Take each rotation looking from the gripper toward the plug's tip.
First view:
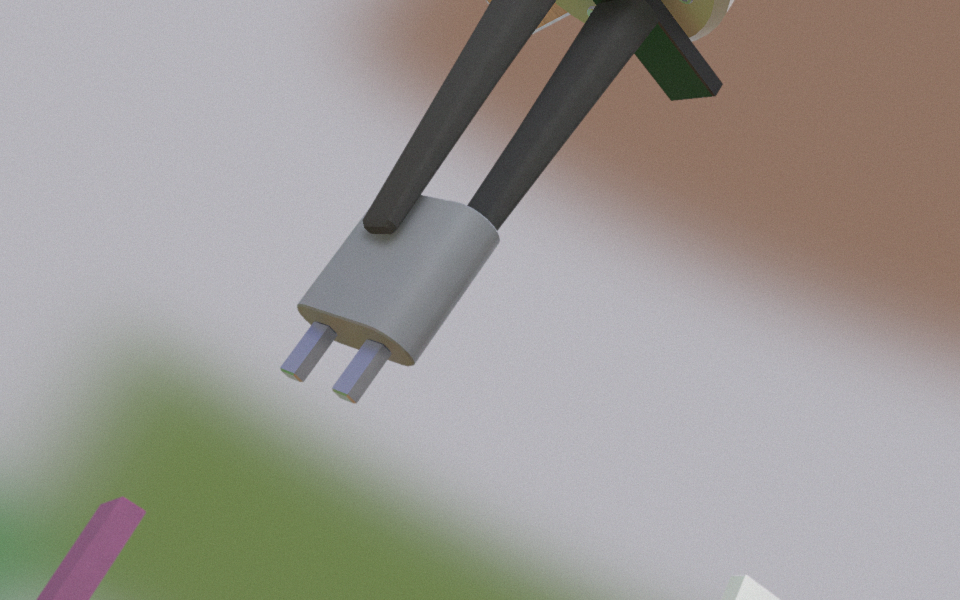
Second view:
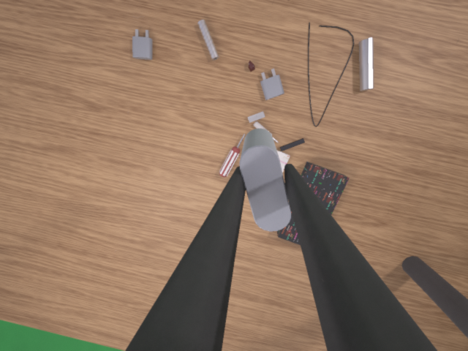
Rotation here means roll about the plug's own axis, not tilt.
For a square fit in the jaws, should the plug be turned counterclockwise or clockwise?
clockwise
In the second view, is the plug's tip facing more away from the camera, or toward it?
away
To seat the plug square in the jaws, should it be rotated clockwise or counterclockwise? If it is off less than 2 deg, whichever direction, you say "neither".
clockwise
